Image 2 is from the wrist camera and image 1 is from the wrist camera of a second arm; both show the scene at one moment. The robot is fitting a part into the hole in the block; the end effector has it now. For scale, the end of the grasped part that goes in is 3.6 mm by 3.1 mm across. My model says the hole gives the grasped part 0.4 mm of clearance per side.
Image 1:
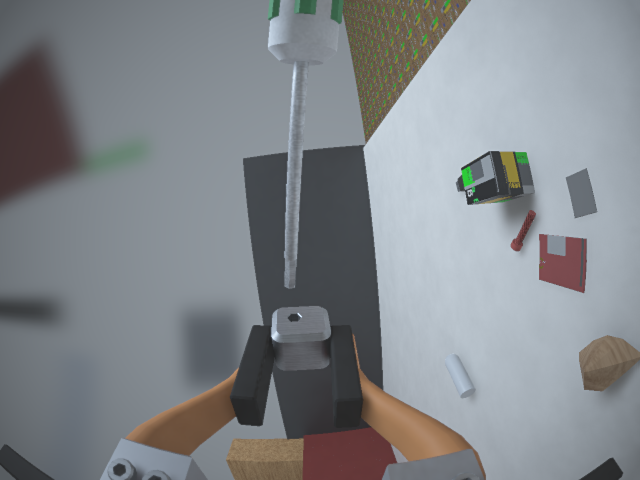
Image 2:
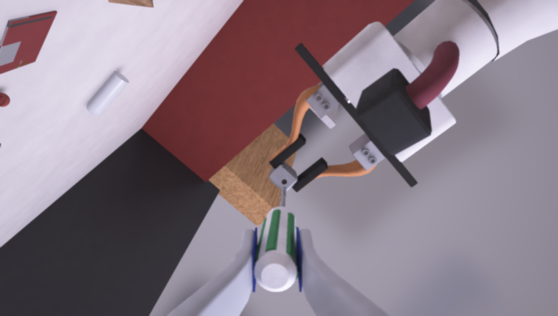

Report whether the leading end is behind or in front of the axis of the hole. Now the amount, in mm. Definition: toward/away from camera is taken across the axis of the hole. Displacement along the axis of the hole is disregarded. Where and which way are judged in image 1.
Behind, 1 mm
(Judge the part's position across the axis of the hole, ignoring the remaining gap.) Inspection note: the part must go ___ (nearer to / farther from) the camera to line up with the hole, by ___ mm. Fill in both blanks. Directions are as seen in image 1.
Nearer to, 1 mm
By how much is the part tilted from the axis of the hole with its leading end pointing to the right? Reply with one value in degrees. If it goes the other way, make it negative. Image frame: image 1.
-4
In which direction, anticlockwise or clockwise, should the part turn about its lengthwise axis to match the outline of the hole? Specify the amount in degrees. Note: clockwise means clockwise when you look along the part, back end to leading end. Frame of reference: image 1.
Can't tell exactly from this view: probably between 44° clockwise and 12° clockwise. I'd look again from closer, or from another side.
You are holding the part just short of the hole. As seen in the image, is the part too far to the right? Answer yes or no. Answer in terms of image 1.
No
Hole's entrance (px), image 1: (294, 317)
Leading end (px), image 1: (290, 285)
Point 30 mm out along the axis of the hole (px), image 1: (289, 233)
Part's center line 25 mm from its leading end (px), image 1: (292, 208)
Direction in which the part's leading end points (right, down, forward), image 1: [-0.08, 0.89, 0.44]
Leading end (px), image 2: (284, 188)
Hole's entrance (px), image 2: (284, 181)
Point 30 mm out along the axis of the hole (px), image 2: (285, 194)
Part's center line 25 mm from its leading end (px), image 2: (283, 198)
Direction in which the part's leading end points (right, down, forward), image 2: [0.04, -0.18, 0.98]
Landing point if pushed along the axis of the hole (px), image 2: (283, 183)
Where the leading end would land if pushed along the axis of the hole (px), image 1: (292, 314)
